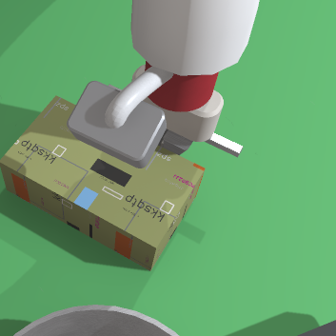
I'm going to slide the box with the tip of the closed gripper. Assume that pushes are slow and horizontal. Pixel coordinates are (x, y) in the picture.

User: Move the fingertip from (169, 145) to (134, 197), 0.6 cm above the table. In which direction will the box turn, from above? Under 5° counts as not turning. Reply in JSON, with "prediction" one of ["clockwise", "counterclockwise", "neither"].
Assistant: {"prediction": "clockwise"}
